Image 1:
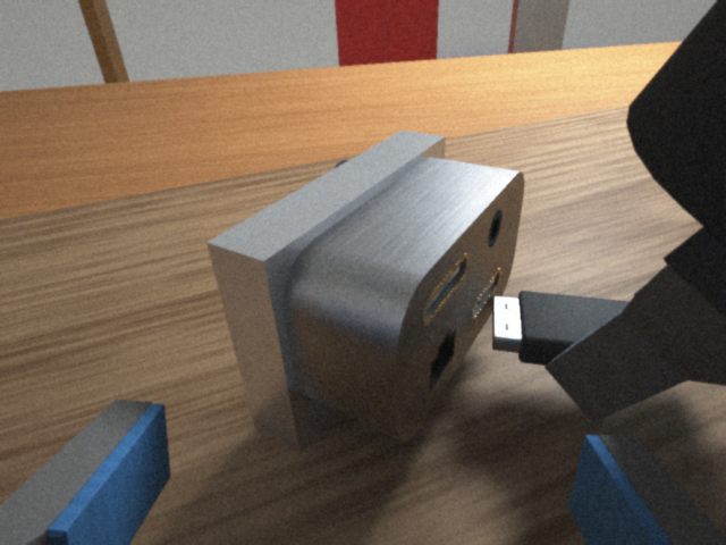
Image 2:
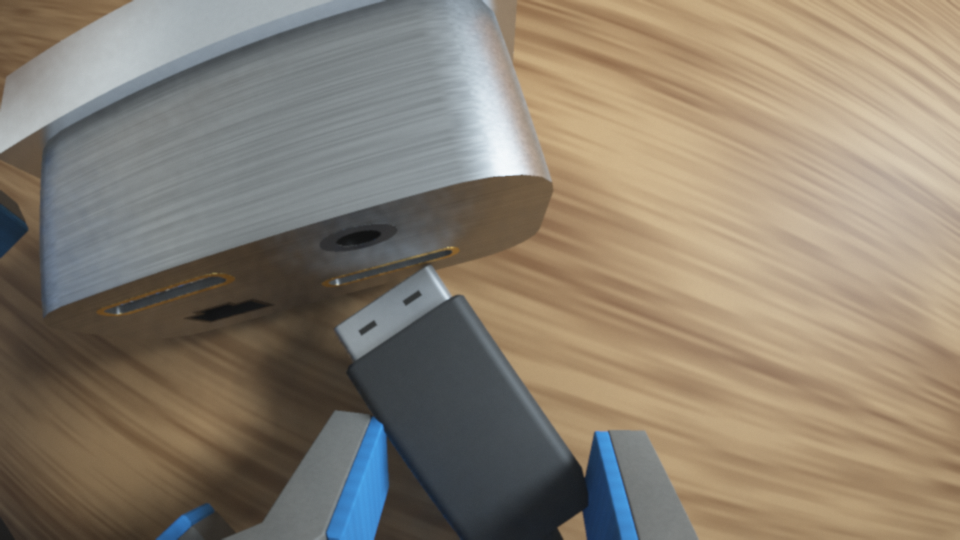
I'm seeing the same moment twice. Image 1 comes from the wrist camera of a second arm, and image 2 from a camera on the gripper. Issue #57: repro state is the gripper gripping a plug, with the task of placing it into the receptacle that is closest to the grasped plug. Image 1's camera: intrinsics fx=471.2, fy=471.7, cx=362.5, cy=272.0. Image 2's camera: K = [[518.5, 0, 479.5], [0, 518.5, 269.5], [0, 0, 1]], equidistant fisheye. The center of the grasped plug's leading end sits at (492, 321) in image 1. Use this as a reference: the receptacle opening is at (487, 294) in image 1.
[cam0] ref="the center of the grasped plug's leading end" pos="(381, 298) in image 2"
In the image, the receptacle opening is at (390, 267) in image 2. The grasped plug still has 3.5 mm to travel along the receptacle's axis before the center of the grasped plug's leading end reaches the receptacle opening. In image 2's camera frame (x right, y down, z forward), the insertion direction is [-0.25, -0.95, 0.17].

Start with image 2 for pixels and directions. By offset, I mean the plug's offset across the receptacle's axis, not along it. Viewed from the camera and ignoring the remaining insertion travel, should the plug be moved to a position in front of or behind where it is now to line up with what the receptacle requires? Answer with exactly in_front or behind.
in_front

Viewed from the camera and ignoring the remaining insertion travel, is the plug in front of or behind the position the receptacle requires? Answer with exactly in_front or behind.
behind

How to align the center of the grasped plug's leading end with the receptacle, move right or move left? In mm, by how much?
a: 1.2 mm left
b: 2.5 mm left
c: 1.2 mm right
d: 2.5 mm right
d

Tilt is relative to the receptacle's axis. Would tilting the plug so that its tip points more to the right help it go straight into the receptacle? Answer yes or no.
yes

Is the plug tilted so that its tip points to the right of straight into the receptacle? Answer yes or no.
no
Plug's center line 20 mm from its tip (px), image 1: (569, 330)
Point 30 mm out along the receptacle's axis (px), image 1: (603, 327)
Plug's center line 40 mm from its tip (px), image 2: (512, 490)
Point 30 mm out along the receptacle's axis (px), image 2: (435, 449)
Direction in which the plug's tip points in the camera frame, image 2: [-0.56, -0.82, 0.14]
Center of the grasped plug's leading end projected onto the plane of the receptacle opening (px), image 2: (377, 278)
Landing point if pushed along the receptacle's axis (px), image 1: (480, 317)

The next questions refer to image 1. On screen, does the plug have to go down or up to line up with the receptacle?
Up

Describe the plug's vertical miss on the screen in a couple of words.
Too far down
